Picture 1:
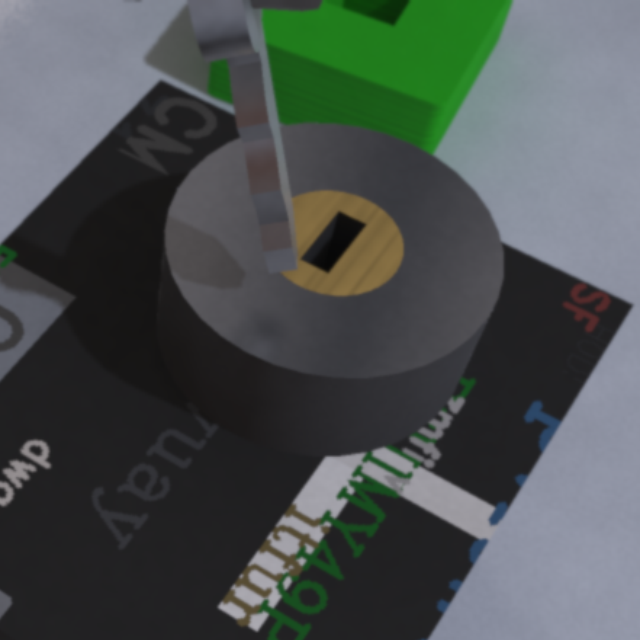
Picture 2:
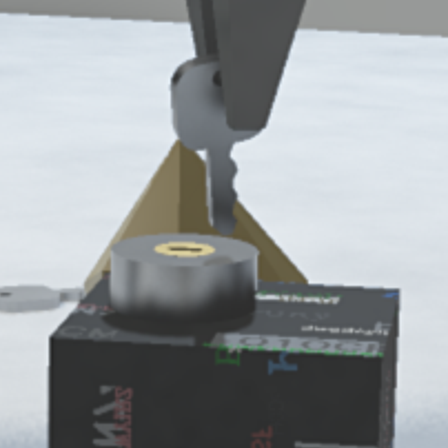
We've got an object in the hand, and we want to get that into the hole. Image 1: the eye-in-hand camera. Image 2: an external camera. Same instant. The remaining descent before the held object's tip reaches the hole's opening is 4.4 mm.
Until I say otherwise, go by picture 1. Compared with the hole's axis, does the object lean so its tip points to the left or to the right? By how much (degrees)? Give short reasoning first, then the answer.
Tip at (283, 264)
20 mm back along its center line: (243, 42)
If it were straight, that would be at (327, 68)
The difference has a component of 90.3 px to the left
At about 13.87 px/mm, that's 90.3 / 13.87 = 6.5 mm
Its top leans asin(6.5 / 20) = 19° that way, so its tip points to the right
=> right, 19 degrees

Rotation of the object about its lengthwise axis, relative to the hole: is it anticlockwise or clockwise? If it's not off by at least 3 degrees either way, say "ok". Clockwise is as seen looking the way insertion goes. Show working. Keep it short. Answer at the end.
Across its tip, its midline runs from (269, 266) to (297, 262)
Matched to the hole, that would run from (271, 261) to (295, 266)
So it's rolled about 29° anticlockwise
=> anticlockwise

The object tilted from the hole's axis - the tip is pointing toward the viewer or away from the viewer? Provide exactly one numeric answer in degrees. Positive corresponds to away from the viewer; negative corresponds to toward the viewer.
-8

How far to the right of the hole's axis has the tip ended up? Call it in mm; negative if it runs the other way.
-3.8

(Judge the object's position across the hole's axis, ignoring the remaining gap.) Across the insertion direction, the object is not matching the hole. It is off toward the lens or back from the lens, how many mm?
Toward the lens, 8.1 mm.

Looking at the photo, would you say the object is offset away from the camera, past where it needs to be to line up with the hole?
No
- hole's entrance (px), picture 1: (333, 242)
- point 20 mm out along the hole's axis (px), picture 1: (383, 56)
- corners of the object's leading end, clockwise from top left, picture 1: (269, 259), (297, 254), (297, 269), (269, 273)
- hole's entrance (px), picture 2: (184, 249)
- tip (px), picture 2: (226, 232)
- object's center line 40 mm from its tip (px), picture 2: (218, 63)
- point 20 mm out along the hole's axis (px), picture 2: (186, 156)
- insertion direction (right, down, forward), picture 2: [-0.04, 0.98, 0.18]
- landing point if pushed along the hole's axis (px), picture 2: (225, 252)
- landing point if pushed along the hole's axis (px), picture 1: (275, 299)

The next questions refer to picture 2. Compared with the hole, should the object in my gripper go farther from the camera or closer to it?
It should go farther from the camera.

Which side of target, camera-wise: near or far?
Near.
